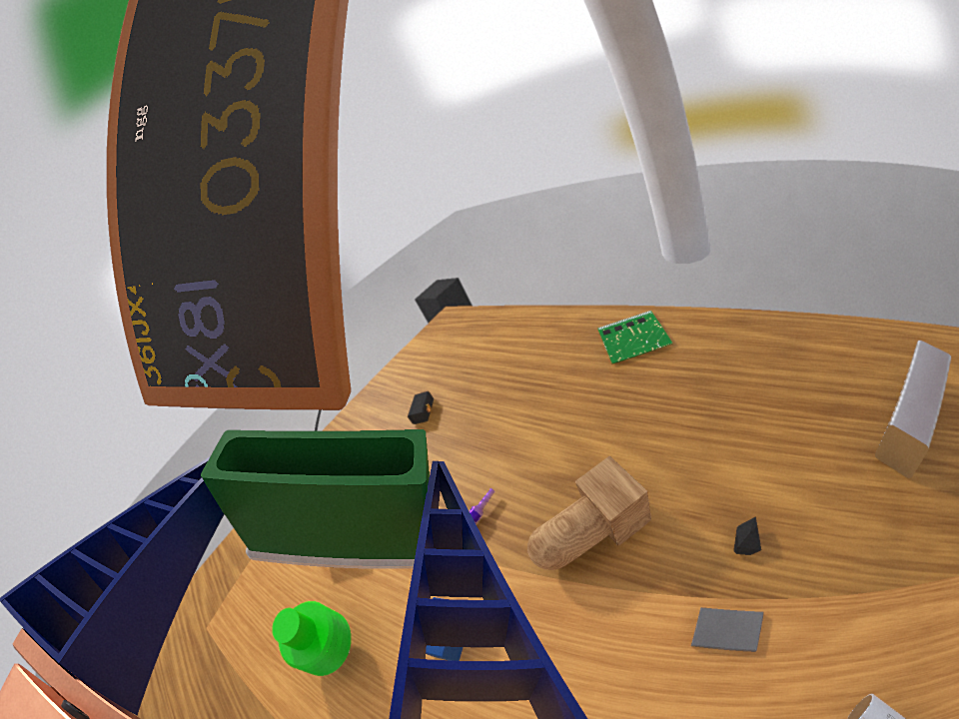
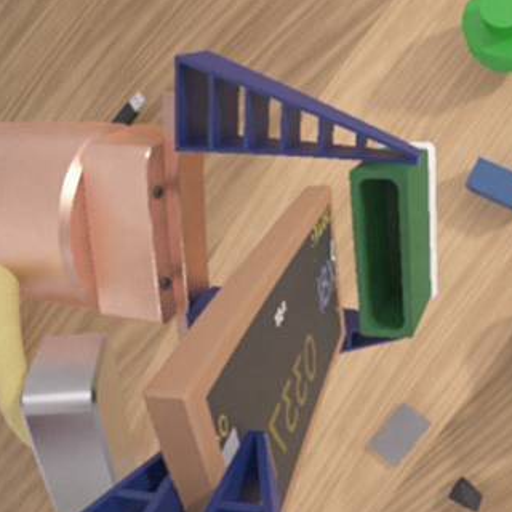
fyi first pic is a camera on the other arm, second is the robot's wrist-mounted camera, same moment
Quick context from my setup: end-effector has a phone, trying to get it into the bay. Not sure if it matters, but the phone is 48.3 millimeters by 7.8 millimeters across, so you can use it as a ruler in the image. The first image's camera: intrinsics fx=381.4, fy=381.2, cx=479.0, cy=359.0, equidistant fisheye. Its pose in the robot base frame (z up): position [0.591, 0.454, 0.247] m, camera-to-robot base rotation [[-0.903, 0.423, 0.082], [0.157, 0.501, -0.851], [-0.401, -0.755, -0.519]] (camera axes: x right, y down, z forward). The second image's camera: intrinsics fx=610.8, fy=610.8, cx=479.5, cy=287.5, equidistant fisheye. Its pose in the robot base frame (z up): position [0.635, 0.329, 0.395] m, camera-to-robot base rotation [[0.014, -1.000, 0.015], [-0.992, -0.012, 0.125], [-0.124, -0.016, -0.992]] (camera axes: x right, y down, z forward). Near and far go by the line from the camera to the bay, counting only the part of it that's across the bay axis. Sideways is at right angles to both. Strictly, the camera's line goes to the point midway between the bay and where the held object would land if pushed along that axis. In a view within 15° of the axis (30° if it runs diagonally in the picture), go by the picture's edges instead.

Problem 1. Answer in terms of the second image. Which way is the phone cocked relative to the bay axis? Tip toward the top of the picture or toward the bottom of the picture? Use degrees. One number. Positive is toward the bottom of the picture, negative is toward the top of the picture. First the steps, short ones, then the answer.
Tip at x=325, y=263
50 mm back along its center line: x=279, y=353
If it were straight, that would be at x=251, y=348
The difference has a component of 3.9 px toward the bottom of the picture
At about 3.94 px/mm, that's 3.9 / 3.94 = 1.0 mm
Its back end leans asin(1.0 / 50) = 1° that way, so its tip points toward the top of the picture
So: -1

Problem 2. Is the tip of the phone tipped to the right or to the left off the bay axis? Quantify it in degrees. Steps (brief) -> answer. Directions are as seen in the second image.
Tip at x=325, y=263
50 mm back along its center line: x=279, y=353
If it were straight, that would be at x=251, y=348
The difference has a component of 26.7 px to the right
At about 3.96 px/mm, that's 26.7 / 3.96 = 6.7 mm
Its back end leans asin(6.7 / 50) = 8° that way, so its tip points to the left
So: 8° left

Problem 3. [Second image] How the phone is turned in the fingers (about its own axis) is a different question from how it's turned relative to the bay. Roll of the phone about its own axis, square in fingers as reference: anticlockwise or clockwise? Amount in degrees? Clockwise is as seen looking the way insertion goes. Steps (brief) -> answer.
Across its tip, its midline runs from x=315, y=264 to x=336, y=263
Square in the fingers, that would run from x=315, y=264 to x=336, y=263
So it's rolled about 0°
So: 0°

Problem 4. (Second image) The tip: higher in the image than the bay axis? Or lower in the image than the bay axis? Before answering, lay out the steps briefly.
Tip at x=325, y=263, bay at x=381, y=257
Gap along the axis ≈ 24.5 mm
Pushed straight in, it lands at x=351, y=235
Its miss has a component of 21.1 px toward the top of the picture
Scale that way ≈ 2.85 px/mm
Offset = 21.1 / 2.85 = 7.4 mm
So: Higher

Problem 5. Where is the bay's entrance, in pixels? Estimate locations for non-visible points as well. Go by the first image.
x=308, y=455

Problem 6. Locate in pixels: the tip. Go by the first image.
x=237, y=401

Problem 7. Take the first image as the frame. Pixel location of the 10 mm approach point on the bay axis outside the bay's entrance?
x=298, y=425

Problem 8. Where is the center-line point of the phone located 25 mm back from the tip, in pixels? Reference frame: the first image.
x=213, y=276

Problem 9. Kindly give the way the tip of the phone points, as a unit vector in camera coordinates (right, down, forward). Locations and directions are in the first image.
[-0.03, 0.92, 0.38]

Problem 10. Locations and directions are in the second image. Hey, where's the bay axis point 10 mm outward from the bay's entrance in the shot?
x=373, y=269

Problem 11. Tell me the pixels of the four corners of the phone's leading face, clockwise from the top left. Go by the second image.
x=307, y=187, x=329, y=186, x=343, y=333, x=323, y=333

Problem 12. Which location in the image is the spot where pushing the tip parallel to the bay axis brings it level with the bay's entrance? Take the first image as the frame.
x=272, y=484

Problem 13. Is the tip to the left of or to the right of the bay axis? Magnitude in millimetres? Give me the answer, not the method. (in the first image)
11.5 mm left

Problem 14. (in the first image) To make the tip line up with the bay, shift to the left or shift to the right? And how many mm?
11.5 mm right
